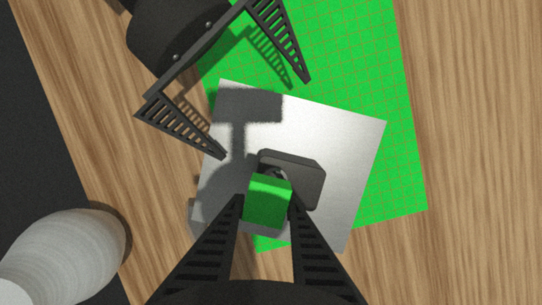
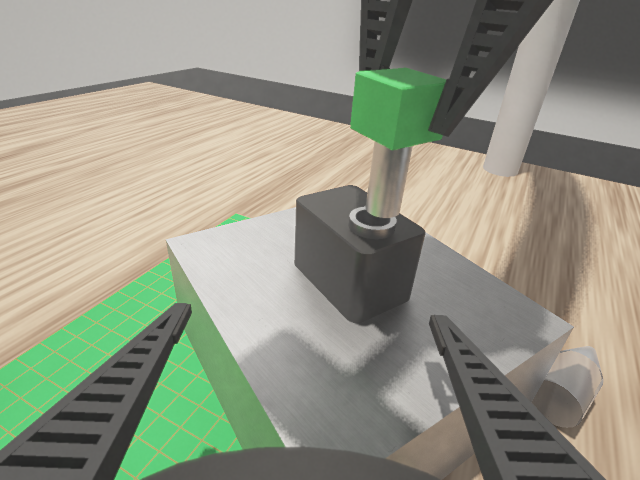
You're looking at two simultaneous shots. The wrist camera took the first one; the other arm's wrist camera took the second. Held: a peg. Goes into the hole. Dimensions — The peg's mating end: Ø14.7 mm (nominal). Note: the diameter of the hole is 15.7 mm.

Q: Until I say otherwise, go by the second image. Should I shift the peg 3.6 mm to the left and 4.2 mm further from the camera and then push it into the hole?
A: Yes. It's already straight, so go ahead.
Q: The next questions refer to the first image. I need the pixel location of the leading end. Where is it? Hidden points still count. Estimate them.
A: [268, 180]
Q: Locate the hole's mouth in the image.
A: [274, 180]
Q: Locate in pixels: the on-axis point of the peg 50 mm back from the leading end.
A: [266, 203]
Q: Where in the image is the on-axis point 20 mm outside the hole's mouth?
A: [275, 188]
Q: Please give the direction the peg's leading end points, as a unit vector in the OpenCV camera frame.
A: [0.01, -0.15, 0.99]
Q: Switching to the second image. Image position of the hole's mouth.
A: [372, 217]
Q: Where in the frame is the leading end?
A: [382, 208]
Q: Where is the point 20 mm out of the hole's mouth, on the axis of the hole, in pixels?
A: [379, 176]
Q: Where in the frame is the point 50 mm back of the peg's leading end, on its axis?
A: [402, 86]
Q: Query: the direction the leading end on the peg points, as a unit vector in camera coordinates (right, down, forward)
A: [-0.05, 0.82, 0.57]
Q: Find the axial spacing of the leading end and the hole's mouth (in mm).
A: 7.1 mm
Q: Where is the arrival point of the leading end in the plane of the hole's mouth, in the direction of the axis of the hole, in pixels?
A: [380, 223]
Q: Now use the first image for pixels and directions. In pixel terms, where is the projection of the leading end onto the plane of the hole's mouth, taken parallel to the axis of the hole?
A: [268, 178]
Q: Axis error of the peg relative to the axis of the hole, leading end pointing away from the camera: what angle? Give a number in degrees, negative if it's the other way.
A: 1.6
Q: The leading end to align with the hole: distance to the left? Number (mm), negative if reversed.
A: -5.2
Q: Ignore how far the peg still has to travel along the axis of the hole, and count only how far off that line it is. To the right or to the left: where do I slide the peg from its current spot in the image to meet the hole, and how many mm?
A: To the right, 5.2 mm
